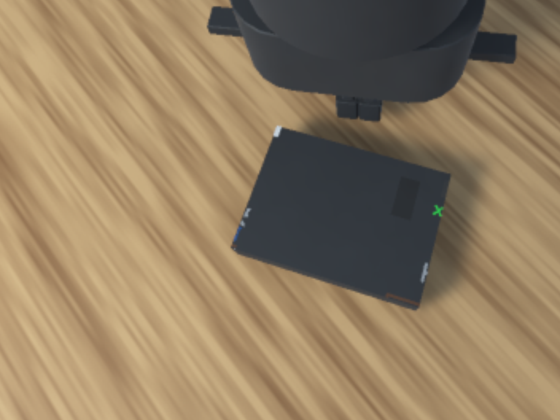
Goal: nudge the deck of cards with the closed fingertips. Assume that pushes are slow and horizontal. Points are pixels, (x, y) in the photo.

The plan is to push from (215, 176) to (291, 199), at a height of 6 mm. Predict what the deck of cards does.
It slides along with almost no turn.
